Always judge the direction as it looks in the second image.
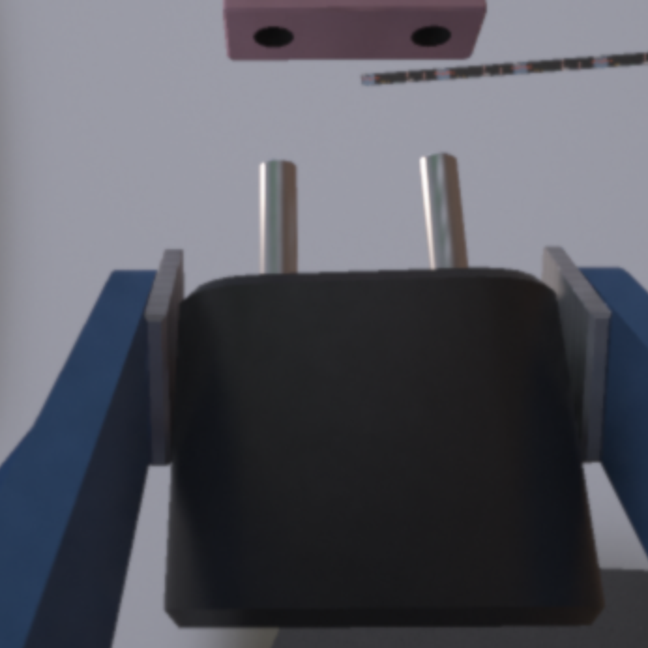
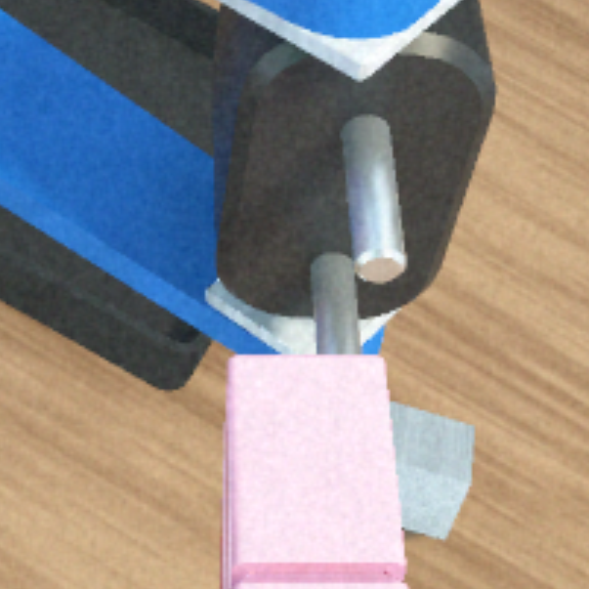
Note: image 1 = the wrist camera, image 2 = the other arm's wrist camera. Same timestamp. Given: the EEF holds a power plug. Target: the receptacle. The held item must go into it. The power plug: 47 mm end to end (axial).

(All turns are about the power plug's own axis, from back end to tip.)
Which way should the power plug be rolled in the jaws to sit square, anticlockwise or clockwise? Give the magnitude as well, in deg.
anticlockwise, 4.7 deg
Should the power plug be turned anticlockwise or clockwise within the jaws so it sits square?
anticlockwise
